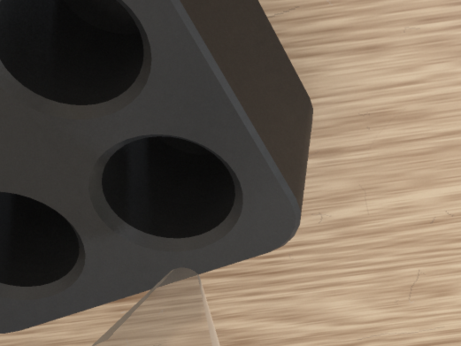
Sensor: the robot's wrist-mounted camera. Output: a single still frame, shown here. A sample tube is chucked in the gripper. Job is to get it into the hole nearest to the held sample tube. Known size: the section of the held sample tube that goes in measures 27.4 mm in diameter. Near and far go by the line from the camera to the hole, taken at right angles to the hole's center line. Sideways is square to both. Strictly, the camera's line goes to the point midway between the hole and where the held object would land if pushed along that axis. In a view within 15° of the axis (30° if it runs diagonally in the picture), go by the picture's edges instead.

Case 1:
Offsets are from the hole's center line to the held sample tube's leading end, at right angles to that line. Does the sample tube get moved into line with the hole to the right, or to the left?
left
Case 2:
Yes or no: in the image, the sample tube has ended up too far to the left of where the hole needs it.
No
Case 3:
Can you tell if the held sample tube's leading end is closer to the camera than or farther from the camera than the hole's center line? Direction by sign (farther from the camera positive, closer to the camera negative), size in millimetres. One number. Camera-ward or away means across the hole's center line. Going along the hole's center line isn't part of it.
8
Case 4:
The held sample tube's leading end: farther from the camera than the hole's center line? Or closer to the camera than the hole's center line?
farther
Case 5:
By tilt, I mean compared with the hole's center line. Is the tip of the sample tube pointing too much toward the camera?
No
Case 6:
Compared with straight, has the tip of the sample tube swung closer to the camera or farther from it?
farther
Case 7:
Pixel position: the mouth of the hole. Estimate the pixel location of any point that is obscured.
(166, 195)
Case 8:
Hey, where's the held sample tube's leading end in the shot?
(183, 280)
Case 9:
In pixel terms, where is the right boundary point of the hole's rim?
(231, 212)
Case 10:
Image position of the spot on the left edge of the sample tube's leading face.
(166, 276)
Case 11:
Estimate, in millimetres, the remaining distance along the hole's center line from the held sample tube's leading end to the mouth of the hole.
13 mm
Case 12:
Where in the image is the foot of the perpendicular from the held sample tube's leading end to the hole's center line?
(149, 242)
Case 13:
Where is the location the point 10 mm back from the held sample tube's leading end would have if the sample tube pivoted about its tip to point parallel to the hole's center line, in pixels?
(171, 322)
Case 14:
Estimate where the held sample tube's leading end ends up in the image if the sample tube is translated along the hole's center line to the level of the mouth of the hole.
(197, 232)
